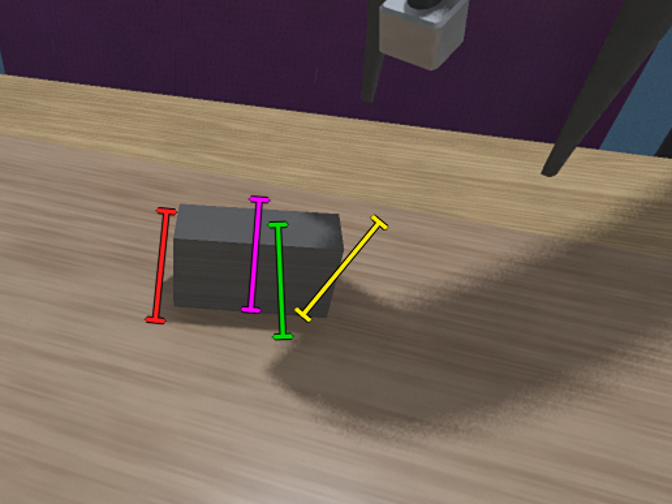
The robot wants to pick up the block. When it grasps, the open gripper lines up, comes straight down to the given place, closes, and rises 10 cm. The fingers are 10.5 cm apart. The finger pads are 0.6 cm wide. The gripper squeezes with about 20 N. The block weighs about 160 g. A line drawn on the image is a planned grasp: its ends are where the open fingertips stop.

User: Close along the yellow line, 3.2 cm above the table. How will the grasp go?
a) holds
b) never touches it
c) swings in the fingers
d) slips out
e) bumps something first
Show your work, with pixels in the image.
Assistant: Open fingertips: (302, 314) and (379, 222)
Way in: clear.
The fingers overlap it by 2.1 cm from their tips.
They meet a corner or a slope.
That's too steep for friction to hold.
Answer: d
